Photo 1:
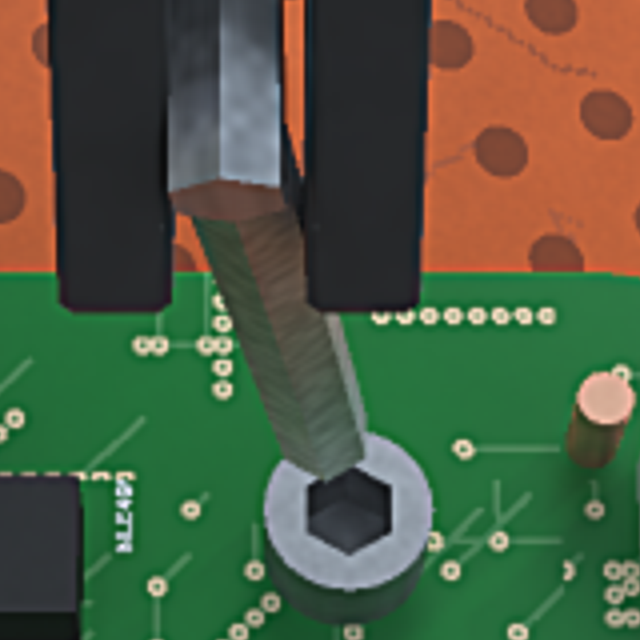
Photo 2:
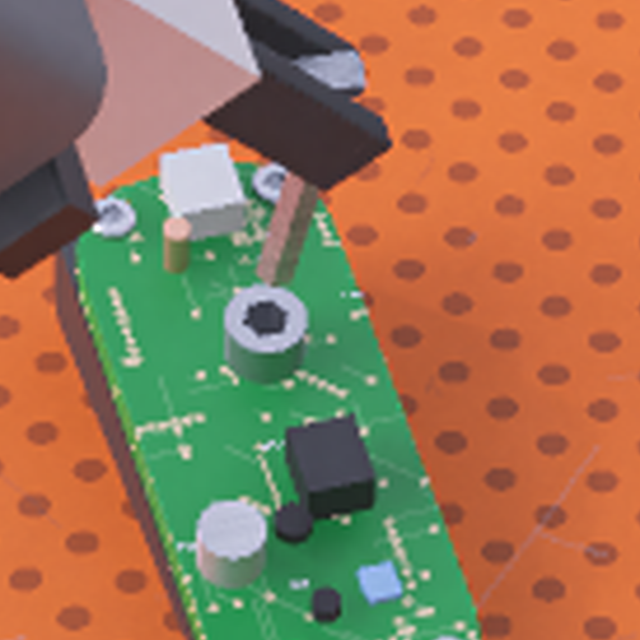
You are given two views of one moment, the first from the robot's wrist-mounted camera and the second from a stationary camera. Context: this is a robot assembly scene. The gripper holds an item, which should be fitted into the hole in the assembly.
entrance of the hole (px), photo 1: (348, 509)
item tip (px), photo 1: (325, 438)
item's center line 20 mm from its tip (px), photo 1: (288, 324)
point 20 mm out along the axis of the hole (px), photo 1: (362, 375)
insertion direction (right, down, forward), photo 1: [0.00, 0.31, 0.95]
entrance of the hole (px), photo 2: (266, 318)
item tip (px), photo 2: (275, 271)
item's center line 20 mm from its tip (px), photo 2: (302, 185)
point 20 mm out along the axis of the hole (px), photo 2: (270, 221)
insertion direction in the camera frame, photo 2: [-0.15, 0.47, 0.87]
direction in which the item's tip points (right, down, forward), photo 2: [-0.28, 0.39, 0.88]
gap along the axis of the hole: 0.012 m
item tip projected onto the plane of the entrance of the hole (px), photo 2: (272, 329)
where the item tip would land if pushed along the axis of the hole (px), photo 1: (319, 514)

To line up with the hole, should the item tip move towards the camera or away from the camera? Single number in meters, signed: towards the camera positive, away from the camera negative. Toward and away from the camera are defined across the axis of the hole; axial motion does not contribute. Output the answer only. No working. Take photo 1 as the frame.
0.000

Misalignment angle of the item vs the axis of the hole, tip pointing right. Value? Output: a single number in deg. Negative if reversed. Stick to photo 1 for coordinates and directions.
6

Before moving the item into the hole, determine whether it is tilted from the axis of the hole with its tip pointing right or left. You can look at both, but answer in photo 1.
right

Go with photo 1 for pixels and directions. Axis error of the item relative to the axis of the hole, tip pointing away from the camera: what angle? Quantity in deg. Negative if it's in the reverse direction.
6

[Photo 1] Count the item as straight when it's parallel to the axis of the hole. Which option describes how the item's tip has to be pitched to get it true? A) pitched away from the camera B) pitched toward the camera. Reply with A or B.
B

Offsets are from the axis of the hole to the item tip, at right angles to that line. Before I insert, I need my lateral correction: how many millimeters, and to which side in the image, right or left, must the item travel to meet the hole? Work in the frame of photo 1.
2 mm, right

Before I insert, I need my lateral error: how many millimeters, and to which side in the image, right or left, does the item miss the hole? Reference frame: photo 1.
2 mm, left

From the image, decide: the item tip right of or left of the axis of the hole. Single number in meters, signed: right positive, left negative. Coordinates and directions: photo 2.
0.001

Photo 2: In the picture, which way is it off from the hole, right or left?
right

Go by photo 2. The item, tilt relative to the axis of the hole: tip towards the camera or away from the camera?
away
